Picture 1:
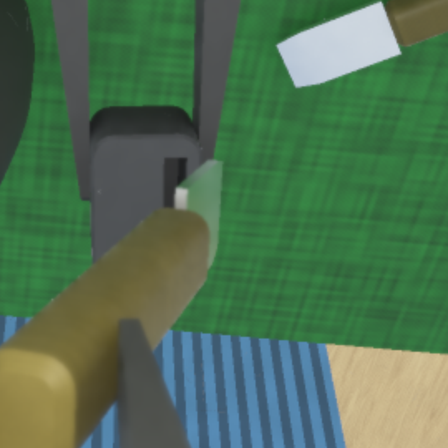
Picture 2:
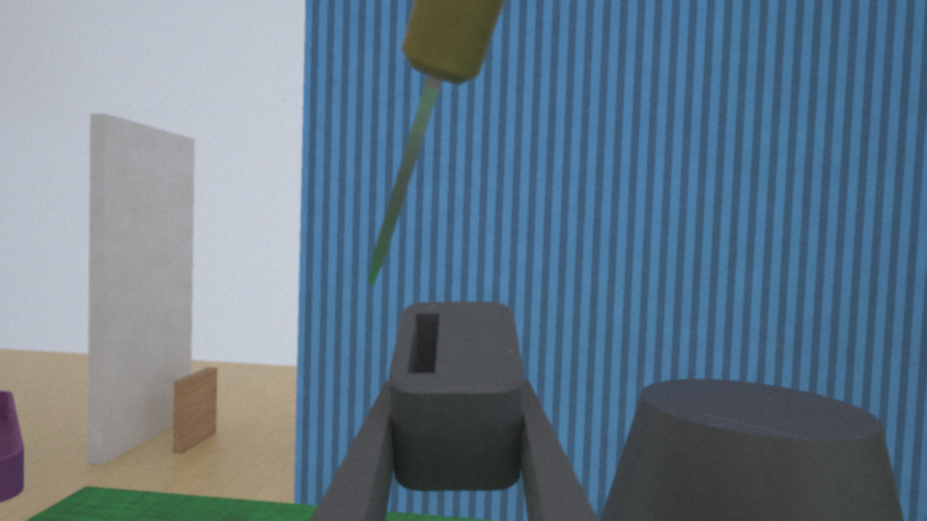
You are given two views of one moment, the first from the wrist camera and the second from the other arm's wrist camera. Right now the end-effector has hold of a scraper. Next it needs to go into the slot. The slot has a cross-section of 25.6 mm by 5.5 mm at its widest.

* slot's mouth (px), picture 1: [174, 207]
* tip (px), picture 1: [217, 204]
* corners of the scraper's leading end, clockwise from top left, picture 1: [217, 160], [222, 161], [217, 247], [212, 246]
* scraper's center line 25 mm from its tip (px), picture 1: [191, 232]
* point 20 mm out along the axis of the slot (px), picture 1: [182, 241]
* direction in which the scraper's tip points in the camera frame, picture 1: [0.35, -0.19, 0.92]
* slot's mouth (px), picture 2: [424, 340]
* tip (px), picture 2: [379, 256]
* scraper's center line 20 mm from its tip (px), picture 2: [410, 159]
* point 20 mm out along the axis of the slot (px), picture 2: [421, 253]
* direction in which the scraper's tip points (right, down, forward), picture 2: [-0.32, 0.81, 0.49]
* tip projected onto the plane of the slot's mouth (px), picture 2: [386, 366]
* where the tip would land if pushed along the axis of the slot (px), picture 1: [205, 166]
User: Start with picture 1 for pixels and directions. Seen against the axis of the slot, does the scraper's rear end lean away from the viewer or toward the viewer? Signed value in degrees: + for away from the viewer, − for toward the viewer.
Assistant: -14
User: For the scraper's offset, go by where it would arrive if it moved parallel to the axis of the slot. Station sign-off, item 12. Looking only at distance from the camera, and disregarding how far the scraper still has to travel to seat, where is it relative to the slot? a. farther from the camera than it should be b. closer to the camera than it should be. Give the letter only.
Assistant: b
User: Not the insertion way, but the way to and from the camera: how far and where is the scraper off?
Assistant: 8 mm too close to the camera
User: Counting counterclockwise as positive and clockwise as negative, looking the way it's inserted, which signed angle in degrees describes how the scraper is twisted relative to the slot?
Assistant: -2°
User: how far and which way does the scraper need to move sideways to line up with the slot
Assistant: 10 mm left
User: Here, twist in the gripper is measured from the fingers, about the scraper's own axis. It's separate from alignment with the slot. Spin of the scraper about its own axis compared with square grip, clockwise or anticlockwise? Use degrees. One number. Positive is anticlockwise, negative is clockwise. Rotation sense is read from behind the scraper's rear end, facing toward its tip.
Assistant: -1
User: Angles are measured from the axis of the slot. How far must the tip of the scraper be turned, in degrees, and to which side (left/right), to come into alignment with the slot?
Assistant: 16 degrees, left
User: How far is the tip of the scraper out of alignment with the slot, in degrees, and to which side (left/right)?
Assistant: 16 degrees, right
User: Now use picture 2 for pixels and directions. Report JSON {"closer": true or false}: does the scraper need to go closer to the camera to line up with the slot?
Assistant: {"closer": false}
